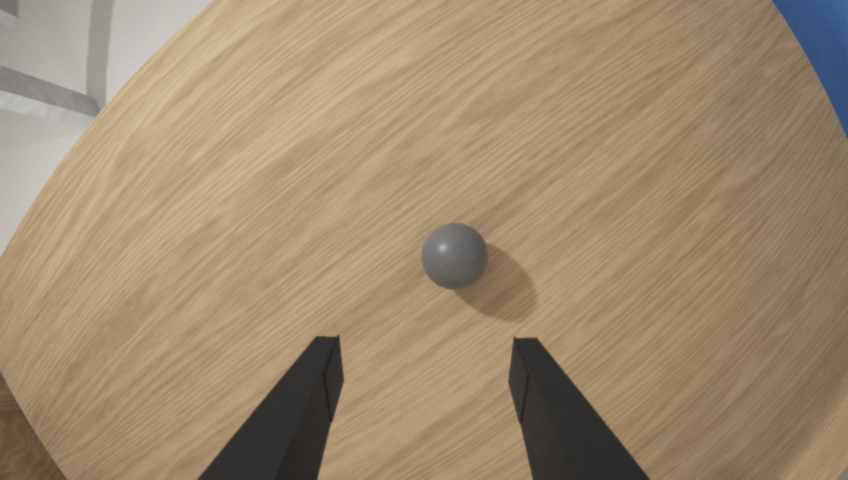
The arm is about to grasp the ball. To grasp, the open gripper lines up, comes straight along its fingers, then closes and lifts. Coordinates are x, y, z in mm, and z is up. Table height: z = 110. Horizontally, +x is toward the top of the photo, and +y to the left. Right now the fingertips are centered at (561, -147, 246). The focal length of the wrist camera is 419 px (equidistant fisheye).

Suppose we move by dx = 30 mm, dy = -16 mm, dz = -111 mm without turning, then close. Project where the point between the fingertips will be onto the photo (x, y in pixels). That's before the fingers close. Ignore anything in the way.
(455, 244)

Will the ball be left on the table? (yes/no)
no

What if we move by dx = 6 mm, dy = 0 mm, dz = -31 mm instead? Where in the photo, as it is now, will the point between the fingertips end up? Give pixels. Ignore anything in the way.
(426, 317)

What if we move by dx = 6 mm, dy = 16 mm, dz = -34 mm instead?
(384, 316)

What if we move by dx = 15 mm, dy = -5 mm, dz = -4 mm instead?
(441, 310)

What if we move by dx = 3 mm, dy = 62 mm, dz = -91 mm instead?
(310, 295)

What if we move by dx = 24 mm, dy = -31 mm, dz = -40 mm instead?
(506, 267)

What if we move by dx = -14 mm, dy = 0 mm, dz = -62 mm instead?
(426, 344)

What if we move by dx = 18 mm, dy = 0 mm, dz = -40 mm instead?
(426, 282)
